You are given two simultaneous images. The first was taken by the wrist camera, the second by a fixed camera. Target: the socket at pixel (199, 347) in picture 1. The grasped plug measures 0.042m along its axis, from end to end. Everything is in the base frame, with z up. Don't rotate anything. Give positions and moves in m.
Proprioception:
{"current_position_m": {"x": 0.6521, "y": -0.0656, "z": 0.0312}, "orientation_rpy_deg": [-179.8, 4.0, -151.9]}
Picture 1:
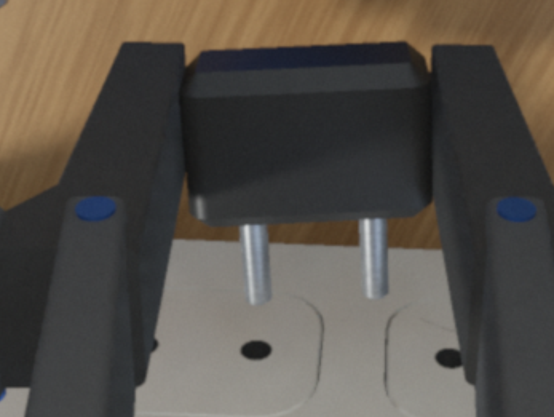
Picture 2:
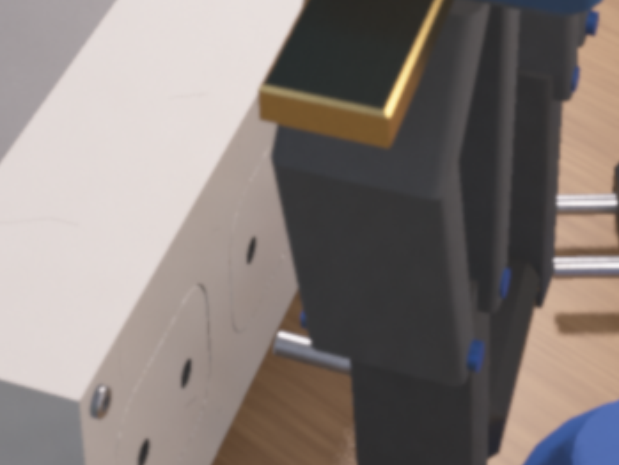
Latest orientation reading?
[-179.8, 4.0, -151.9]
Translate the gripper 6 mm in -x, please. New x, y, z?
{"x": 0.6461, "y": -0.0656, "z": 0.0312}
